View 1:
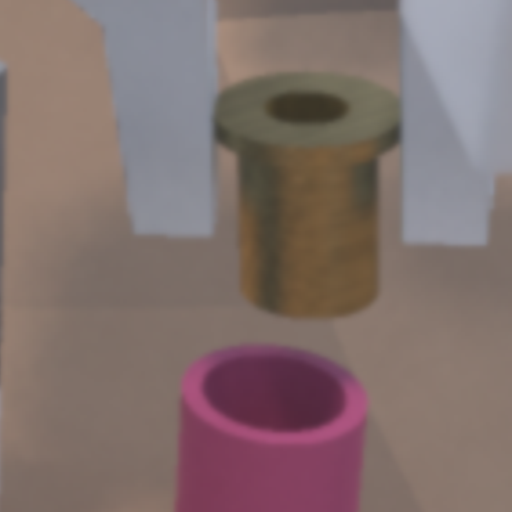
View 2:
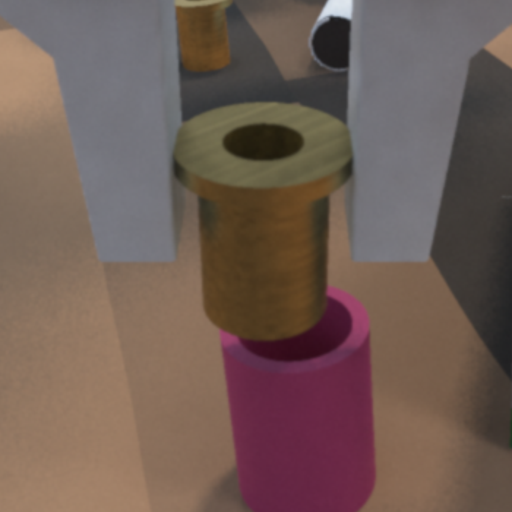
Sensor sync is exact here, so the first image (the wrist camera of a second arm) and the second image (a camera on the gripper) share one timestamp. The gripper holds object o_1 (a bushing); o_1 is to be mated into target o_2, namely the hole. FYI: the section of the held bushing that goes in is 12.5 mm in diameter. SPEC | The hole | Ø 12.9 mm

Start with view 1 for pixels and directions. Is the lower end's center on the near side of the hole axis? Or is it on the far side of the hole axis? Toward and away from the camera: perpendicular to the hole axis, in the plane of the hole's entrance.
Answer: far side

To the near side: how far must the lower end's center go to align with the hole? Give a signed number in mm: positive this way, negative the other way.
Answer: +6.2

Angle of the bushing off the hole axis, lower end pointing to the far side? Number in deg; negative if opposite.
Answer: -2.3

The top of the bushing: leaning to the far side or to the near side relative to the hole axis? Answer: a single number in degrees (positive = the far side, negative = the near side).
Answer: +2.3

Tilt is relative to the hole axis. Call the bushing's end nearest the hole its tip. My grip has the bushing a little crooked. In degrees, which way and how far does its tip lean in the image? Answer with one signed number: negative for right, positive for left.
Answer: -4.4°
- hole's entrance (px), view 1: [274, 392]
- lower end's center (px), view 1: [309, 287]
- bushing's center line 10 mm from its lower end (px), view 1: [307, 188]
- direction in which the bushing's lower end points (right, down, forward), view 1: [0.09, 0.95, 0.31]
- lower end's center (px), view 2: [264, 300]
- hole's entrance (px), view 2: [294, 324]
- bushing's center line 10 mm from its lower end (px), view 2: [264, 215]
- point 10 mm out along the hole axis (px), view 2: [287, 246]
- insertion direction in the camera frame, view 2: [0.08, 0.90, 0.43]
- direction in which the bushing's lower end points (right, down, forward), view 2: [0.00, 0.88, 0.47]
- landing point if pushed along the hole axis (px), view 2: [271, 361]
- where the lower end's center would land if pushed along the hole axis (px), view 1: [304, 359]

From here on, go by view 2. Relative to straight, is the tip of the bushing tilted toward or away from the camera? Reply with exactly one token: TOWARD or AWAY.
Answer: AWAY

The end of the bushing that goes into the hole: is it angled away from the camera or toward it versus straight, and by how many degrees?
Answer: Away from the camera, 2.6°
